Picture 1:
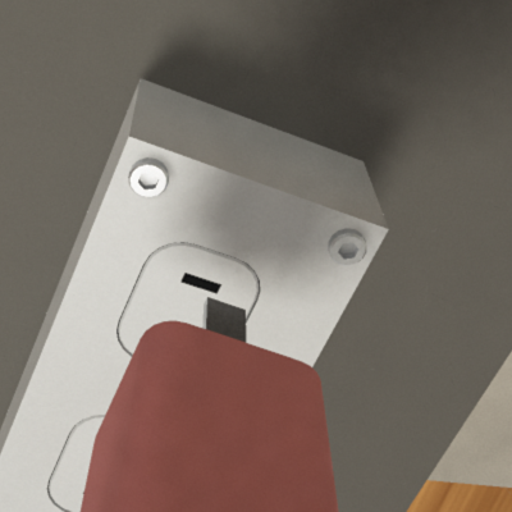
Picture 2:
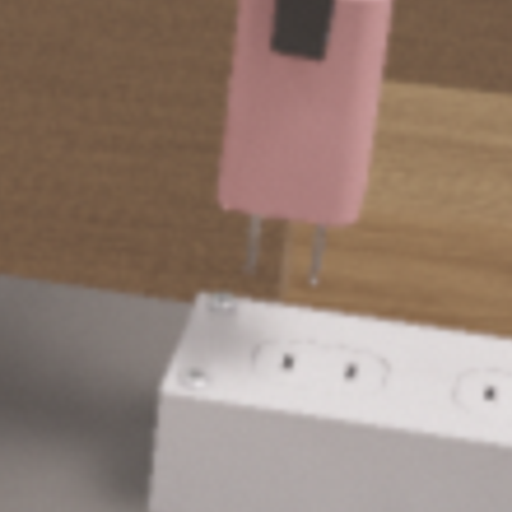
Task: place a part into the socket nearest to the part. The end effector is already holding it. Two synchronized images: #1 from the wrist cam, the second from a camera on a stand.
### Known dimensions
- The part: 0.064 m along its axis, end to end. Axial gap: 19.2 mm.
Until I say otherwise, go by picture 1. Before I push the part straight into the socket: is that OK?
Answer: No. Move the part 3.6 mm left and 9.0 mm farther from the camera. Then guide it straight in.
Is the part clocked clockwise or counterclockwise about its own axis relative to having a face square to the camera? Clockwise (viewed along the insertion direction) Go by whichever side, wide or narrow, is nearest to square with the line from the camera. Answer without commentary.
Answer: clockwise
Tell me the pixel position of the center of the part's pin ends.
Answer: [209, 337]
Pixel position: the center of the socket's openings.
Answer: [187, 311]
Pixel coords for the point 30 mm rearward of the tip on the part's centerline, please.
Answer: [202, 488]
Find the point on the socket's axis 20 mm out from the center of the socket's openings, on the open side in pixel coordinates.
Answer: [185, 386]
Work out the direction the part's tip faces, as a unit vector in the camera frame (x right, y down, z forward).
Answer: [-0.02, -0.41, 0.91]
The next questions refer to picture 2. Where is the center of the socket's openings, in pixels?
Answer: [319, 367]
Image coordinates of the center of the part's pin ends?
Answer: [282, 271]
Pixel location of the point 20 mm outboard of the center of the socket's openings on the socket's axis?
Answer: [331, 275]
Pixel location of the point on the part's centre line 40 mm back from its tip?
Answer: [306, 84]
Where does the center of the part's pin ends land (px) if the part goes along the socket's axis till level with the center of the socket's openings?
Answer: [272, 359]
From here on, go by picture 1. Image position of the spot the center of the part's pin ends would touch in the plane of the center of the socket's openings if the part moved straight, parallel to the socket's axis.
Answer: [208, 268]
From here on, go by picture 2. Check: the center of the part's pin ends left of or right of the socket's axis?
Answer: left
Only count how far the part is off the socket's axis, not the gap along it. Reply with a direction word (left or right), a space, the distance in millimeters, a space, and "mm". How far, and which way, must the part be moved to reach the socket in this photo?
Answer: right 9.6 mm
